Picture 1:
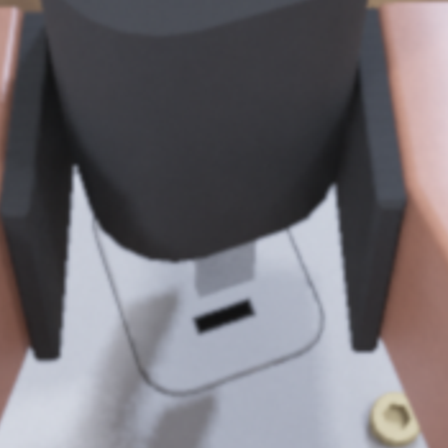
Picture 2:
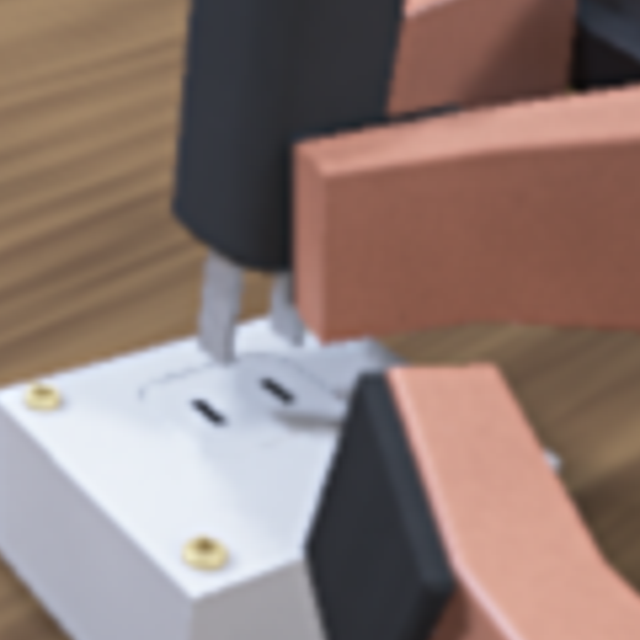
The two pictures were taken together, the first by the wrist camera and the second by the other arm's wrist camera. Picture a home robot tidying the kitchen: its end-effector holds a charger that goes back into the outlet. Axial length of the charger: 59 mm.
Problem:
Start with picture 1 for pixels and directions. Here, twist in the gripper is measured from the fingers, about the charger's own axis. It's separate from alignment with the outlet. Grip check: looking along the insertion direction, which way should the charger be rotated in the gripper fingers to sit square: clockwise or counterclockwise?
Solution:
Clockwise
